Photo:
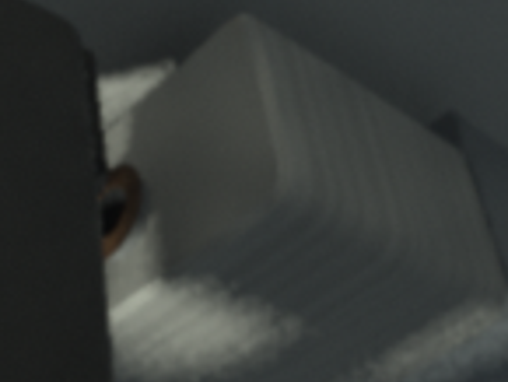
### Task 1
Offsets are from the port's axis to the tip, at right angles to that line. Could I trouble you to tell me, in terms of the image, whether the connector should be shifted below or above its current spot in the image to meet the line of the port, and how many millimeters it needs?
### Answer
Below, 2 mm

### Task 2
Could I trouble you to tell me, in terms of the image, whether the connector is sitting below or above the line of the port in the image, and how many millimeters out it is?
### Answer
Above, 2 mm

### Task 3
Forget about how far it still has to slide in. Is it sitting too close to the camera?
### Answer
No

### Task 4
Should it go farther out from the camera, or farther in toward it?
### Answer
Farther in toward the camera, 3 mm.

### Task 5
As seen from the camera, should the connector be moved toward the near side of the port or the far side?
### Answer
near
